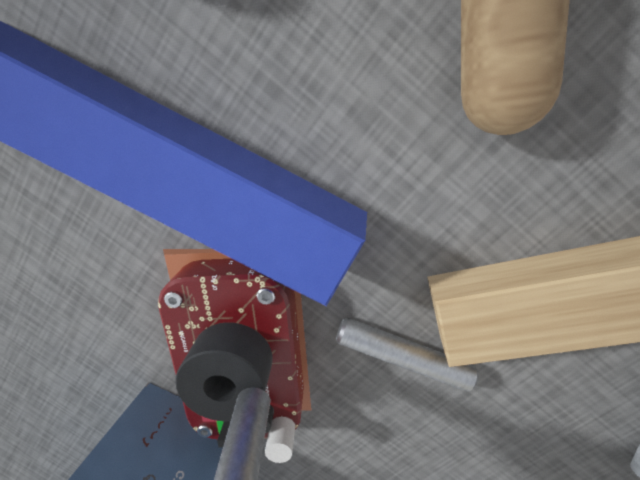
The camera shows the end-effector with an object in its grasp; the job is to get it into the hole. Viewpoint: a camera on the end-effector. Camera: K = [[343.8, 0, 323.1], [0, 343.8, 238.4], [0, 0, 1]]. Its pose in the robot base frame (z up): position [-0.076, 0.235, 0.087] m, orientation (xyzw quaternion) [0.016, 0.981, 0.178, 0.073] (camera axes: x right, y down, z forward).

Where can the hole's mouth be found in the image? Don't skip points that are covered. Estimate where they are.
[219, 388]

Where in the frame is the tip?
[254, 397]

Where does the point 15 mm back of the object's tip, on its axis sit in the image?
[241, 455]

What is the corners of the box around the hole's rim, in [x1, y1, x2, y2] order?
[203, 375, 236, 401]

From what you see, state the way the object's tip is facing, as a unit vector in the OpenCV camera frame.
[-0.01, -0.35, 0.94]

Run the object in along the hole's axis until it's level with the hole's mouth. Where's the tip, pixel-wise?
[255, 393]

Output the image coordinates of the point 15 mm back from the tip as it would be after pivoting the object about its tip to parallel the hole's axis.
[238, 456]

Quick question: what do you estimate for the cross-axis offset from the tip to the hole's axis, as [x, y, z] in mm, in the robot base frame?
[8.5, -1.9, 1.0]

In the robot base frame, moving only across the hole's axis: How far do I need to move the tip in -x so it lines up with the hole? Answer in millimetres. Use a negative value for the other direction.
-8

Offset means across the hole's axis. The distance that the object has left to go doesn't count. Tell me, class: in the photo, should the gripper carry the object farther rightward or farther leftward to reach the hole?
It should carry it farther leftward.

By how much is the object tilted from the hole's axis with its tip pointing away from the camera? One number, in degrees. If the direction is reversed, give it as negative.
1

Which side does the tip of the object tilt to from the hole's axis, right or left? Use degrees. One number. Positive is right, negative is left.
-2

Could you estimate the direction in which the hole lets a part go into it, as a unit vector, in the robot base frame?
[0.11, 0.00, -0.99]
